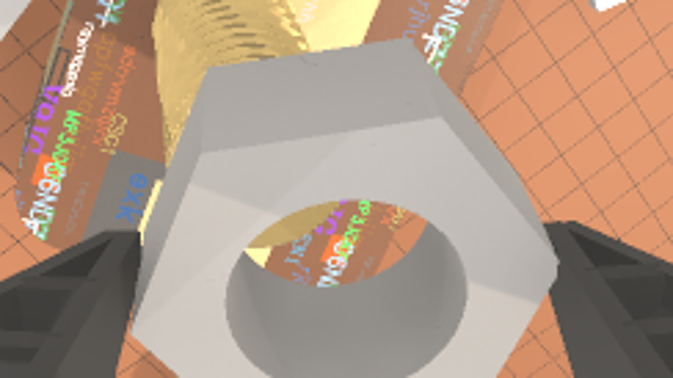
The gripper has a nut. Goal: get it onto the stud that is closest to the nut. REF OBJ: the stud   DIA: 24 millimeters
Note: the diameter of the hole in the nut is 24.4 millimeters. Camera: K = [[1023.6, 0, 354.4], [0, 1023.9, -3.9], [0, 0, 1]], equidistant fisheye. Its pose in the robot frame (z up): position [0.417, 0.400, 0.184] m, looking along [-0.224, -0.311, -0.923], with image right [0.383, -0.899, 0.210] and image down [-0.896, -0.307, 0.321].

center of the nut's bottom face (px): (330, 201)
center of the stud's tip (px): (262, 172)
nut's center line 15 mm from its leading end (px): (342, 273)
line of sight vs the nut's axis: 30.9 deg
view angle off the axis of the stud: 29.5 deg
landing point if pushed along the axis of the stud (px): (318, 170)
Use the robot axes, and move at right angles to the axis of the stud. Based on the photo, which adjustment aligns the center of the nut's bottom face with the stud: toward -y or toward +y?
+y
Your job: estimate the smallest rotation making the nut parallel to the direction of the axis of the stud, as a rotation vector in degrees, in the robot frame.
[6, 2, 0]
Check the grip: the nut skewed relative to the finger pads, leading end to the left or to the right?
left
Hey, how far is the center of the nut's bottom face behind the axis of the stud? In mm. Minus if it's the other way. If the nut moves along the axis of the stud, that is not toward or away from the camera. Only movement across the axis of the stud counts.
+2
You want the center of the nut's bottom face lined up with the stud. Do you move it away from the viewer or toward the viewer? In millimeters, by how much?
2 mm toward
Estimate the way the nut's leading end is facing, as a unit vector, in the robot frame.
[0.04, -0.10, -0.99]
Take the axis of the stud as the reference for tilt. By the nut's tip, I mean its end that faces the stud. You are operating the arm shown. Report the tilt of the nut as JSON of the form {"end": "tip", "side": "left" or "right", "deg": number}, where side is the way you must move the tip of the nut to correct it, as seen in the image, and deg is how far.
{"end": "tip", "side": "left", "deg": 6.0}
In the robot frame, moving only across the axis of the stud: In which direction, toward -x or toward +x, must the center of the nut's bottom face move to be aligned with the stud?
-x
